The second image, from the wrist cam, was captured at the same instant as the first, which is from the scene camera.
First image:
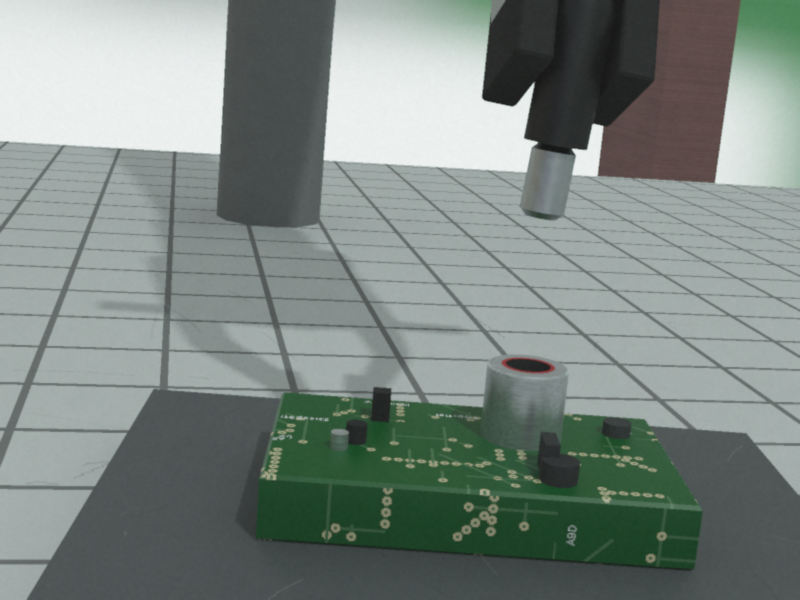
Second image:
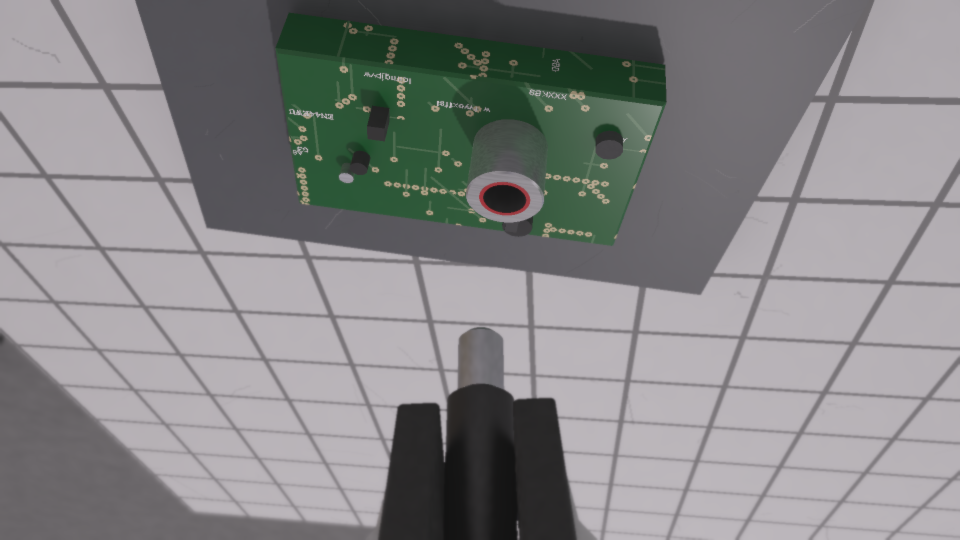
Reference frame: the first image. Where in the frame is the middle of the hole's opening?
(528, 365)
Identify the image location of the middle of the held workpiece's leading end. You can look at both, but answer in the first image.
(540, 217)
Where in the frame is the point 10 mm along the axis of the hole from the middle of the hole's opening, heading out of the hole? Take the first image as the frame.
(533, 316)
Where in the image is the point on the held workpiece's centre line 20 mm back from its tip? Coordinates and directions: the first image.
(561, 112)
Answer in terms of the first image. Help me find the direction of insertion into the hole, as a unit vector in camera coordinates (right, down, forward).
[-0.08, 0.97, 0.23]
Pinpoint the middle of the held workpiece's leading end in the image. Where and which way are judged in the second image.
(480, 335)
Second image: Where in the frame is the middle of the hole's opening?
(504, 199)
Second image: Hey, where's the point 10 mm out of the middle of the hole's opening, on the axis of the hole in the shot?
(500, 237)
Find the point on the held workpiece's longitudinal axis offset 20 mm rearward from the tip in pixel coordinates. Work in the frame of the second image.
(480, 431)
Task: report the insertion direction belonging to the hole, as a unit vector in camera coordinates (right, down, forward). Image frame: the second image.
[0.10, -0.81, 0.57]
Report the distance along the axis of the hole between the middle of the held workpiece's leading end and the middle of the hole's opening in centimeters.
3.1 cm
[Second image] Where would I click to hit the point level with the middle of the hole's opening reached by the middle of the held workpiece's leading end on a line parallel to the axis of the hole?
(495, 211)
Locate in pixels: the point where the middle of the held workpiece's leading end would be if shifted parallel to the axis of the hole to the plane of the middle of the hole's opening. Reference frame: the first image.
(523, 371)
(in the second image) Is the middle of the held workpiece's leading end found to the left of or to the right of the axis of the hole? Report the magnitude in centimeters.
0.2 cm left
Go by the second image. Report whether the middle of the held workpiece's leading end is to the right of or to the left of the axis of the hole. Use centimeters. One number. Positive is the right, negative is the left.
-0.2
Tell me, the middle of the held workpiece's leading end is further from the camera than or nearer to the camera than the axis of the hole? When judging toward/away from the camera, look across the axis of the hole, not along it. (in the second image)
further
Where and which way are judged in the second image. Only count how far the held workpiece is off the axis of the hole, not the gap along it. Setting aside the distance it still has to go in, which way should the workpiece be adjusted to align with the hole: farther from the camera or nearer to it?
Nearer
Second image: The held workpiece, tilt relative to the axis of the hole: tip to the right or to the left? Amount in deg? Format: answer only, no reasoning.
6° left
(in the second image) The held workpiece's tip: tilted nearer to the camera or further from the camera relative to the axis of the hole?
further
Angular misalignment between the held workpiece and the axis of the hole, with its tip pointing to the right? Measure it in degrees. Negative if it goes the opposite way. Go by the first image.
-5
